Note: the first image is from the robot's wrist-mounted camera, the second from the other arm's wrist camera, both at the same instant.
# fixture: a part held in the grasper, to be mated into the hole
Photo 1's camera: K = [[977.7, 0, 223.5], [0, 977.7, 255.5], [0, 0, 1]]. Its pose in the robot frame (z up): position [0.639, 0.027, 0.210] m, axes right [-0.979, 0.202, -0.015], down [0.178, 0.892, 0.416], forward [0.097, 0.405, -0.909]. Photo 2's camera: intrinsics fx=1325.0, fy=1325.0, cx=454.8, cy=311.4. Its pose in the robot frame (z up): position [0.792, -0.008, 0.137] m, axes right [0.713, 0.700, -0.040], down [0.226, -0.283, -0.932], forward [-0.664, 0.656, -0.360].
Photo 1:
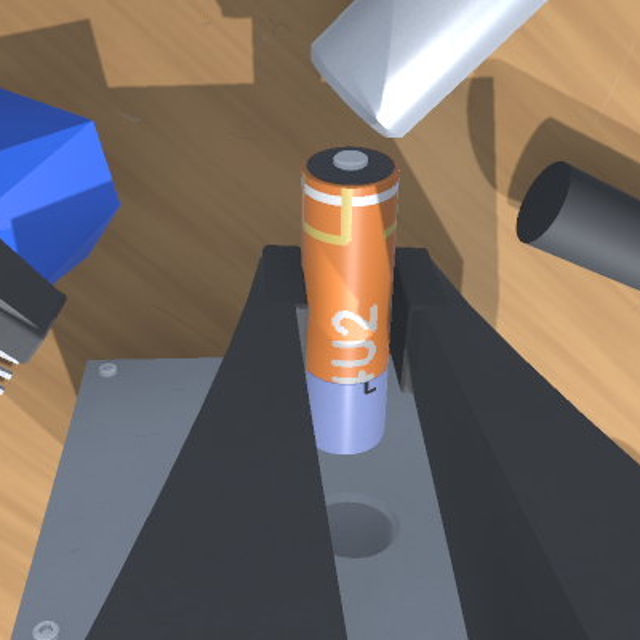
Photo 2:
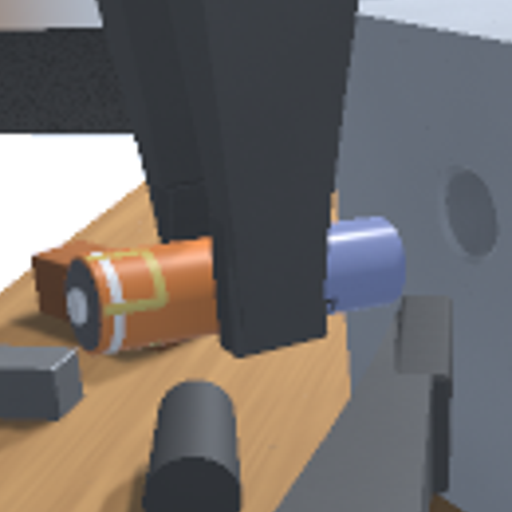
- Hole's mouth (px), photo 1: [351, 524]
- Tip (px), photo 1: [342, 428]
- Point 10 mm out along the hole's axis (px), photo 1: [352, 478]
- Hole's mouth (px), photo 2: [466, 215]
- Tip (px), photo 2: [383, 260]
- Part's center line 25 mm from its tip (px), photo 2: [243, 281]
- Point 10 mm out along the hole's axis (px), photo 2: [417, 227]
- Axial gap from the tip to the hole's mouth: 17.8 mm
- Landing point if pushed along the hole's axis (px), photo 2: [472, 237]
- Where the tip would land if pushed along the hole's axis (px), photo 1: [340, 510]

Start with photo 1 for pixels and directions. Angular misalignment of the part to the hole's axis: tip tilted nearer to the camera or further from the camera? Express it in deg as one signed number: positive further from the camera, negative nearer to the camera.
6

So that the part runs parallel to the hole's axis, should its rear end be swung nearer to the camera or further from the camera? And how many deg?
Further, 6 deg

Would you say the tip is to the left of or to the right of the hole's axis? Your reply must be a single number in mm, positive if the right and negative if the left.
-1.9

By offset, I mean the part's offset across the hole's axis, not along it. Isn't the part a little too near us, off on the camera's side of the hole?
No
